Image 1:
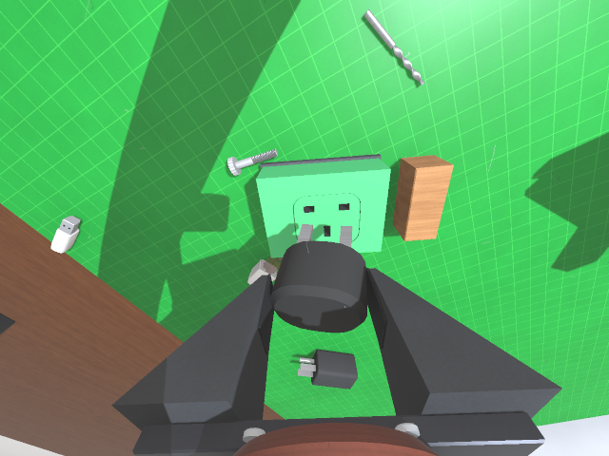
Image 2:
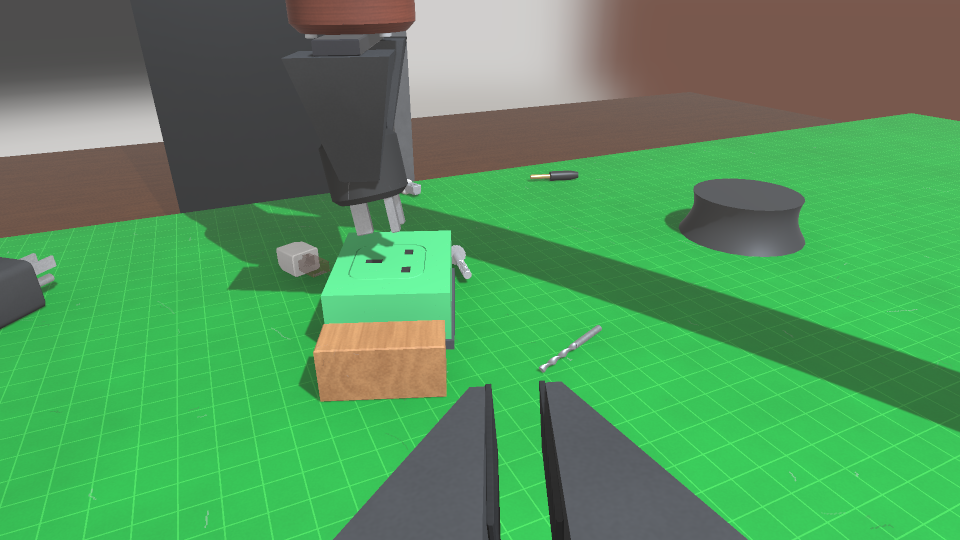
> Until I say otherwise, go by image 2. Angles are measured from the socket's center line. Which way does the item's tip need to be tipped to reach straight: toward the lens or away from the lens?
Away from the lens, by 13°.
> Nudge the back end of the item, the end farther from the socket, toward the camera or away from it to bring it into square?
Toward the camera
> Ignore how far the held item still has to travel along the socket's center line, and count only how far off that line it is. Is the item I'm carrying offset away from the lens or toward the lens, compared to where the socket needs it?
It's offset away from the lens.
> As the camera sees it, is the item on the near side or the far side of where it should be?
the far side
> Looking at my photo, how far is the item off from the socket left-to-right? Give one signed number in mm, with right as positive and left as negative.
-2.9 mm
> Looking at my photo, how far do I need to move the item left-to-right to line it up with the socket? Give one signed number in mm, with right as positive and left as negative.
+2.9 mm
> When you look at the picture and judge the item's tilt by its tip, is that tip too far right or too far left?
The tip is too far right.
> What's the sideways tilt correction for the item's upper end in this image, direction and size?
Right, 9°
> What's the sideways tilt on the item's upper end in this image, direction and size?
Left, 9°
